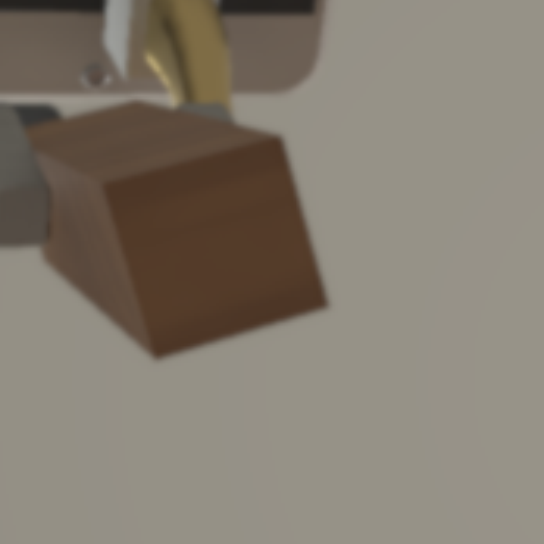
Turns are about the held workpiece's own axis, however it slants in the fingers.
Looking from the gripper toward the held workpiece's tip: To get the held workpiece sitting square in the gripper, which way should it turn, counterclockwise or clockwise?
Counterclockwise
